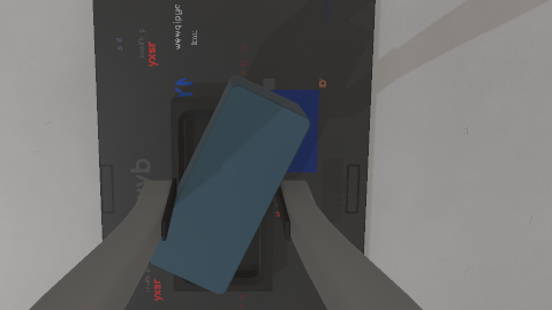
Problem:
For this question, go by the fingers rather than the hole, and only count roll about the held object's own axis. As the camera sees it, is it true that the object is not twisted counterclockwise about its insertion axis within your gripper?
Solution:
Yes
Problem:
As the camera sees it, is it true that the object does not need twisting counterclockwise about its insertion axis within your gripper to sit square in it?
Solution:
No
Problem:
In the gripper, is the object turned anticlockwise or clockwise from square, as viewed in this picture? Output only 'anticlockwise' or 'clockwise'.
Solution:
clockwise
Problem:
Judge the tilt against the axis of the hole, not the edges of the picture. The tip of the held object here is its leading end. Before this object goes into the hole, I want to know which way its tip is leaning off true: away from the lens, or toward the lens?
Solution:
Away from the lens
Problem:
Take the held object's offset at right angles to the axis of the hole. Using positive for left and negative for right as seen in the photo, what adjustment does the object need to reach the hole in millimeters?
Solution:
+2 mm
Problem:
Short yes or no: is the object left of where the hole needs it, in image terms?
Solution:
No
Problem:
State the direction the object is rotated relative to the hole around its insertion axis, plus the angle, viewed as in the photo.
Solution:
clockwise, 26°
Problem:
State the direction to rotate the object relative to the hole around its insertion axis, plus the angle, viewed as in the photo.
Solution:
counterclockwise, 26°
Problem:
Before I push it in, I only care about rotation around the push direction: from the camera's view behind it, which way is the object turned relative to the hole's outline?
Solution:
Clockwise
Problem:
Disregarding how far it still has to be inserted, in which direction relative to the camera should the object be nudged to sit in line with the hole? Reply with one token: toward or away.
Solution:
away
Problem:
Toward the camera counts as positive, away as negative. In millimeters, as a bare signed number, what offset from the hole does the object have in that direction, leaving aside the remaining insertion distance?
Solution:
13
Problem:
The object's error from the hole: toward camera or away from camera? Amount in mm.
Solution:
Toward camera, 13 mm.
